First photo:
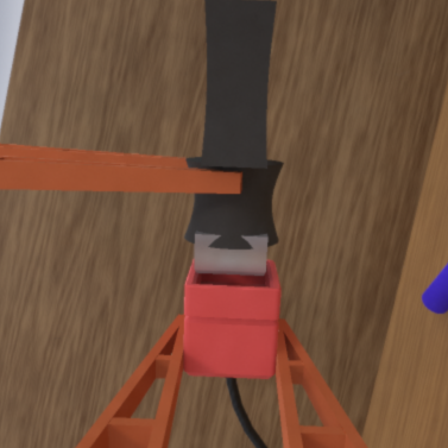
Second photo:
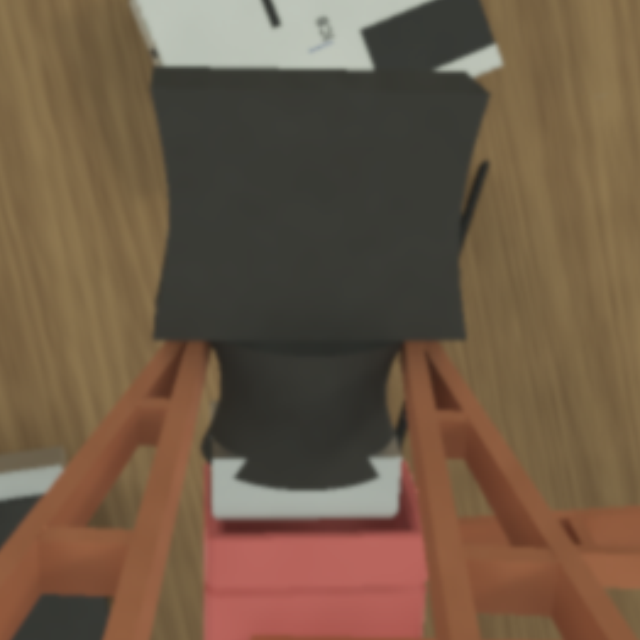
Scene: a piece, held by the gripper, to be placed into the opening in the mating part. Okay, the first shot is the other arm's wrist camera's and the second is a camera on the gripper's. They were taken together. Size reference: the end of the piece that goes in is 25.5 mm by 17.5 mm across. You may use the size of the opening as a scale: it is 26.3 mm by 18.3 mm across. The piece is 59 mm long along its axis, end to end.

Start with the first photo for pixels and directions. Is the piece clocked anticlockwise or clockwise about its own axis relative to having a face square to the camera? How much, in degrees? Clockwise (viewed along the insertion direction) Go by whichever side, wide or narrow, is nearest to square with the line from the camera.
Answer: clockwise, 0.3°
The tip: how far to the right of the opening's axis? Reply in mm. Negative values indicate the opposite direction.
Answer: -0.9
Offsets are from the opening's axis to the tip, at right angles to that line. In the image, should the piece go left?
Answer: No
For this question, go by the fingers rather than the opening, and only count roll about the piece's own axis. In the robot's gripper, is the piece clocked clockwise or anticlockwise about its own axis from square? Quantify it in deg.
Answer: anticlockwise, 6.1°
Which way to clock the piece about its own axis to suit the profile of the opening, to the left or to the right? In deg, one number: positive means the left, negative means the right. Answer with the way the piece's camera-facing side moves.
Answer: 0.0
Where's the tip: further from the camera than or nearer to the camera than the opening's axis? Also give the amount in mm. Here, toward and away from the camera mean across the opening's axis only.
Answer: further, 2.0 mm
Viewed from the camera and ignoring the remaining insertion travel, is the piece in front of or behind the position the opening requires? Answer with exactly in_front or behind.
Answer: behind
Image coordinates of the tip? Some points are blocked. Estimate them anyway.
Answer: [230, 262]
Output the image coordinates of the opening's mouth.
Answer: [233, 271]
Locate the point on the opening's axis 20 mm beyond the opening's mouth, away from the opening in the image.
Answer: [236, 194]
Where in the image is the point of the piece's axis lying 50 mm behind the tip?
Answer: [239, 57]
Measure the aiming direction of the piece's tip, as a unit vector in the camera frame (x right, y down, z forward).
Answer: [-0.04, 0.95, 0.32]
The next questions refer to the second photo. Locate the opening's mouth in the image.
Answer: [312, 495]
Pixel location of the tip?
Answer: [299, 487]
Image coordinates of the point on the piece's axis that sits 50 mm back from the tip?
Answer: [313, 147]
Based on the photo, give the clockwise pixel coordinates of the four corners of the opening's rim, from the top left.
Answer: [220, 464], [392, 463], [413, 528], [223, 530]
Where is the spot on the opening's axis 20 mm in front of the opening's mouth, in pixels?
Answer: [318, 370]
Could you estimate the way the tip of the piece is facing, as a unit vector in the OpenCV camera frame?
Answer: [-0.03, 0.93, 0.38]
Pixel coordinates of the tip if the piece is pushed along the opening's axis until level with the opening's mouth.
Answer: [299, 498]
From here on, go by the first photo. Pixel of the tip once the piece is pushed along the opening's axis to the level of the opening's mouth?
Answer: [230, 269]
